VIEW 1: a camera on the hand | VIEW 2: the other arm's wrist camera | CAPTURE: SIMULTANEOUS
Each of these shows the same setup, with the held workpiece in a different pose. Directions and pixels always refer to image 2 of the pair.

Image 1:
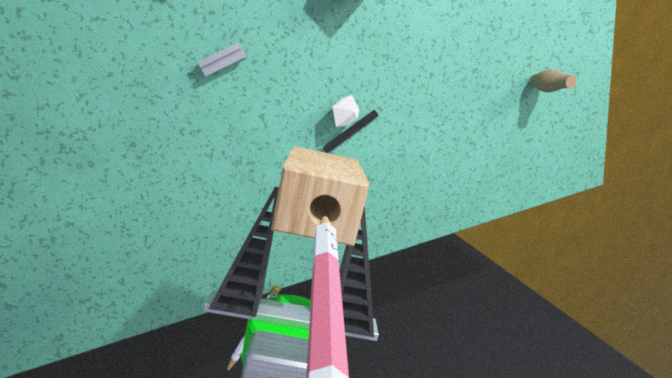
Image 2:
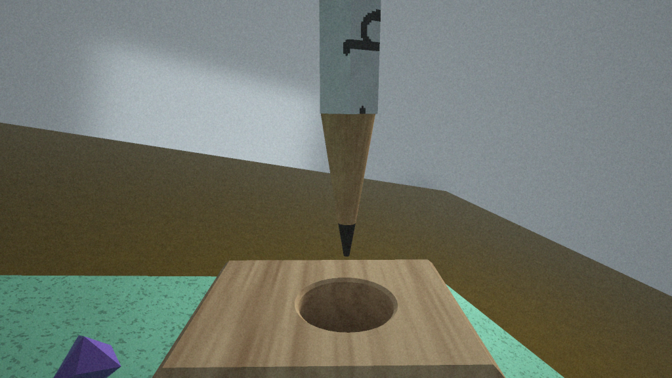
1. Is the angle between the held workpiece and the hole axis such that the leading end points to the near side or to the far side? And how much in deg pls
0 deg
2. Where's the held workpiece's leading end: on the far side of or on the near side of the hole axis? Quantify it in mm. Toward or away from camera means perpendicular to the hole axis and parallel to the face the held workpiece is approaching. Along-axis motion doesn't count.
0.0 mm
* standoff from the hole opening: 9.2 mm

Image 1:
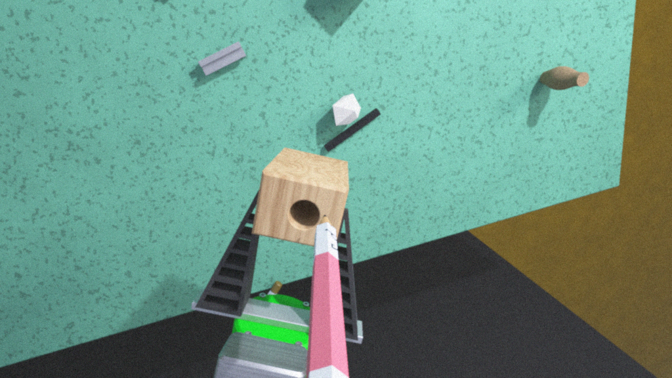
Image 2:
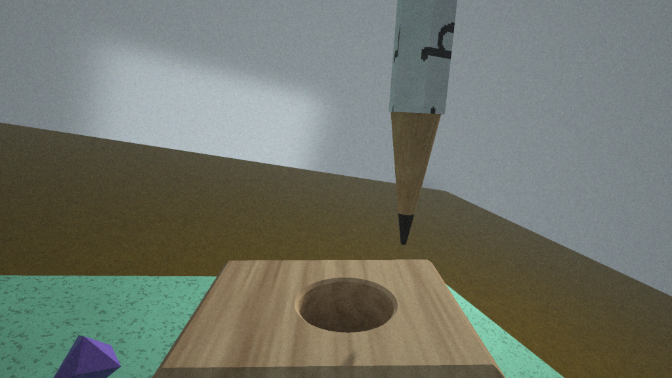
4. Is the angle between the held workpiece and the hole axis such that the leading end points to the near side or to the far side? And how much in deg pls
2 deg to the near side
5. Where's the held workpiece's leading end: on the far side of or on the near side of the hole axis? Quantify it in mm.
7.3 mm to the far side
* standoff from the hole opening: 9.1 mm

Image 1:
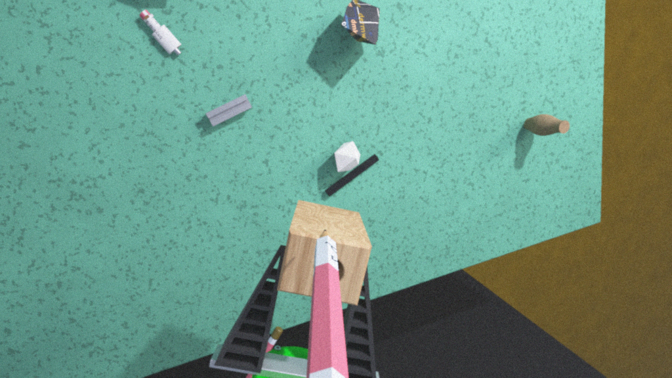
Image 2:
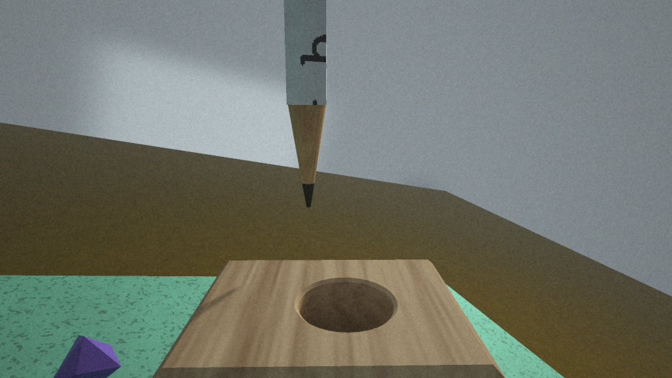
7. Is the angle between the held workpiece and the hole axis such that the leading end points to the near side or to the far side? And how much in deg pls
0 deg
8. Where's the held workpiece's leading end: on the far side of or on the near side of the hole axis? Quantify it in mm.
27.8 mm to the far side
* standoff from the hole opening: 10.3 mm

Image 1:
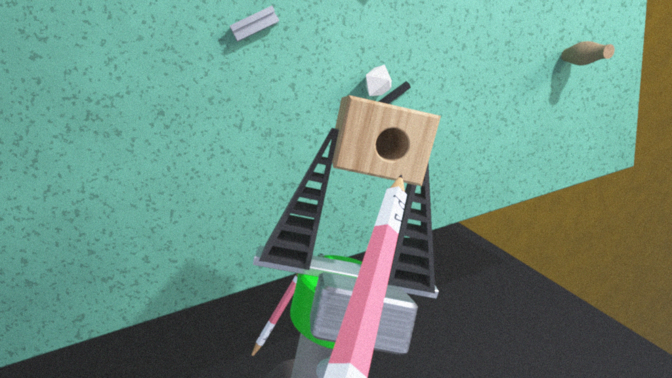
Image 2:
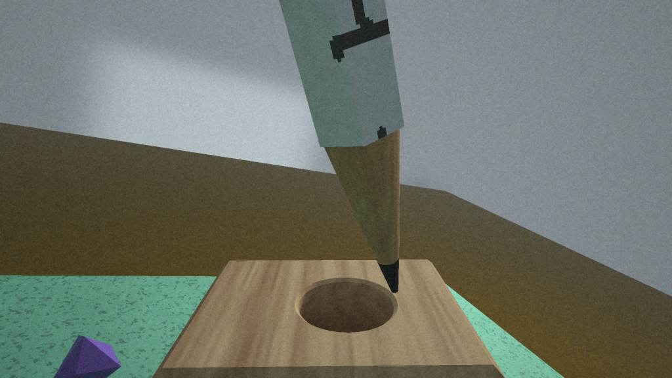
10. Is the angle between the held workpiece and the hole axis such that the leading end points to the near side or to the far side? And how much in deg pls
17 deg to the far side
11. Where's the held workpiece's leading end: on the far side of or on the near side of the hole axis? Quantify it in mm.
12.8 mm to the near side
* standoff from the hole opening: 9.7 mm

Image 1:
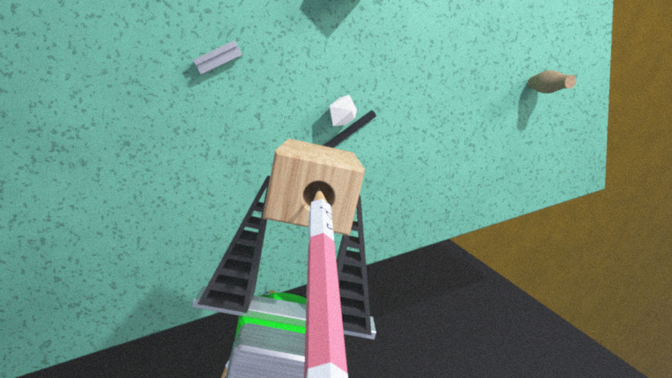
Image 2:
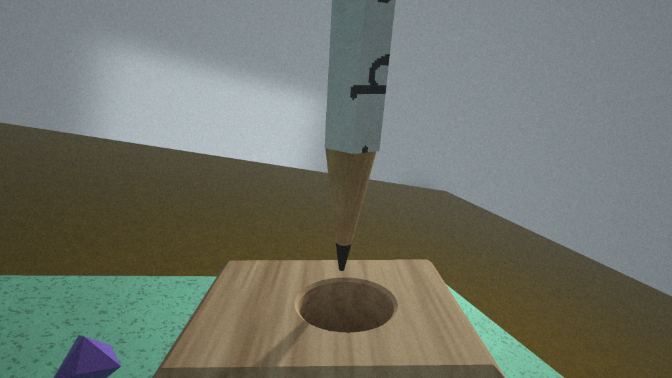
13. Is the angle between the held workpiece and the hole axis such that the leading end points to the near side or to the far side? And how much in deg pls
8 deg to the far side
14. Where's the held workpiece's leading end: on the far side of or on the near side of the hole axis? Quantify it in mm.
5.0 mm to the far side
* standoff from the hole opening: 4.0 mm
